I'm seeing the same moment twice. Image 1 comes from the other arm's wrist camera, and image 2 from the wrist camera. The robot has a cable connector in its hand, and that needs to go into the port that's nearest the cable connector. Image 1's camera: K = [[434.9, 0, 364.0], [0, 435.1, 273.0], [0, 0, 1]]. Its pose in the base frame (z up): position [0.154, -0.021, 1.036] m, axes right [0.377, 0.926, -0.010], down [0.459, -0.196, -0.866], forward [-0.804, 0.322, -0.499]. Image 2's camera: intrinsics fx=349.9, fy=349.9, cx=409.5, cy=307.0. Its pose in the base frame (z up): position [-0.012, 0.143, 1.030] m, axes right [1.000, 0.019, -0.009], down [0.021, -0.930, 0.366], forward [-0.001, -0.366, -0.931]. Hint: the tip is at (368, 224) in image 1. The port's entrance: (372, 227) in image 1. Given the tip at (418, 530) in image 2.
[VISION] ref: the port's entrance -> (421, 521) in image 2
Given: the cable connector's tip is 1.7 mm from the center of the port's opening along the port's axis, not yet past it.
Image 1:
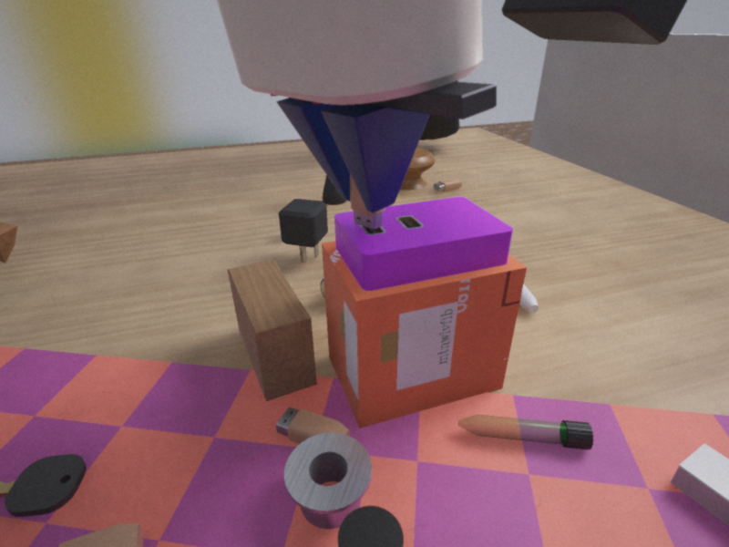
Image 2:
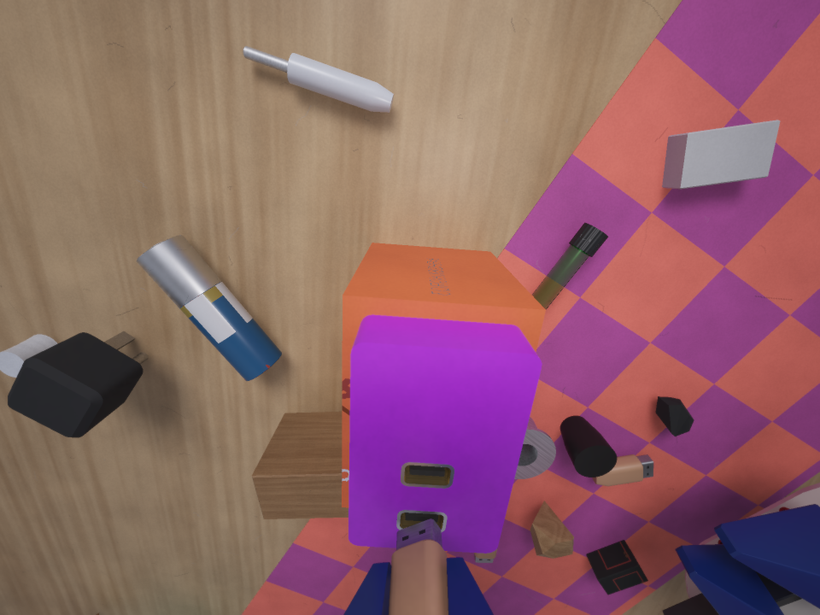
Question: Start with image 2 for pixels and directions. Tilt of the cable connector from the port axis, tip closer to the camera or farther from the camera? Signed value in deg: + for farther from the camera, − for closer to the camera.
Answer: 0
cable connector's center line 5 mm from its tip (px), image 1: (367, 213)
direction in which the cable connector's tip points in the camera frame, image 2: [0.01, -0.37, 0.93]
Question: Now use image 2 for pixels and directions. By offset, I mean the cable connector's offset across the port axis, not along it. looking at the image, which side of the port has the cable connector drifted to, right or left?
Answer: left
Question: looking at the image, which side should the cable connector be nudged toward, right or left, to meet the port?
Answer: right
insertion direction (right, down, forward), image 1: [0.01, 0.87, 0.50]
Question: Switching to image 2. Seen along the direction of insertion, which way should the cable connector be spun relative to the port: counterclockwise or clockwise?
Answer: It should be spun clockwise.
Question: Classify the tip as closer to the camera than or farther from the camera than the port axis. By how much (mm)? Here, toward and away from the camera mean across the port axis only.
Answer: farther, 1.5 mm
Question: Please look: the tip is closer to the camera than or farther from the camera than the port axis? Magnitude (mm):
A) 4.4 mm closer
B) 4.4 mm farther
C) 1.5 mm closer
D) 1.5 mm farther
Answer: D
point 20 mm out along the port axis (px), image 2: (423, 600)
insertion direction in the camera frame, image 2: [0.01, -0.37, 0.93]
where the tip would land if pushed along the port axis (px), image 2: (418, 525)
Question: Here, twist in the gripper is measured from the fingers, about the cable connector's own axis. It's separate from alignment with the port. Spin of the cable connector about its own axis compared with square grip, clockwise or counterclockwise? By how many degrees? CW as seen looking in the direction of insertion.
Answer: counterclockwise, 18°
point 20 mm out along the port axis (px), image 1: (372, 183)
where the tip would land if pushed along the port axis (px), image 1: (368, 227)
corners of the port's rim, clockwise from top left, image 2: (401, 512), (444, 514), (441, 530), (399, 528)
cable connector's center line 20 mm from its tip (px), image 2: (420, 612)
